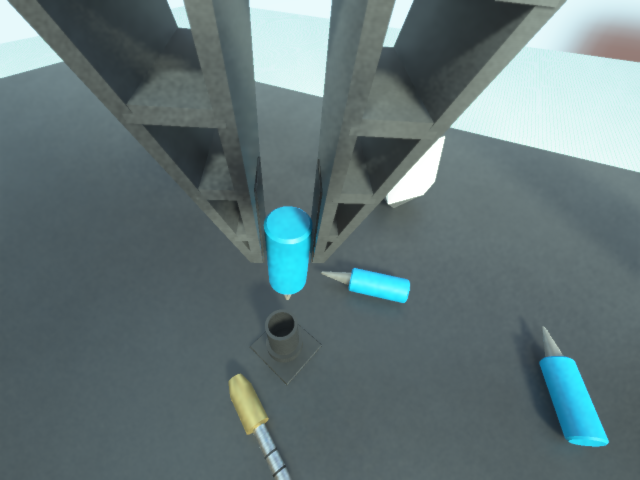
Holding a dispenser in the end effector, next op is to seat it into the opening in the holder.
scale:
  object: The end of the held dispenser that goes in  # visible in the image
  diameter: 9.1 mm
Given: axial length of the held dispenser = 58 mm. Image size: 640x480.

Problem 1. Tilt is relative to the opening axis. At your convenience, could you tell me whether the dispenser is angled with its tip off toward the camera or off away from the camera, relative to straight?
Away
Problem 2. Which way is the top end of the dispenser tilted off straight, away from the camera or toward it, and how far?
Toward the camera, 6 degrees
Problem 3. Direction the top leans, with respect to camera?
Toward the camera.
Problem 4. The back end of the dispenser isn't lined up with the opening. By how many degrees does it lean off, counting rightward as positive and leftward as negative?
+3°
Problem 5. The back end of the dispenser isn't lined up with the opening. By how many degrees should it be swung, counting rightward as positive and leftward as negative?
-3°
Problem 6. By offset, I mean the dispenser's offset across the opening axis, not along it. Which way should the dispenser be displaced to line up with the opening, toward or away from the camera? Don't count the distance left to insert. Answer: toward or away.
toward
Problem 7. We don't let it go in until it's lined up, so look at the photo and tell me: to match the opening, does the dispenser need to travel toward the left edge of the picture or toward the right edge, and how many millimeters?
Toward the left edge, 5.1 mm
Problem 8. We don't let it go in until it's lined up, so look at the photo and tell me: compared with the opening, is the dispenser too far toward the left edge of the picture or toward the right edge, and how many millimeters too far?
Toward the right edge, 5.1 mm
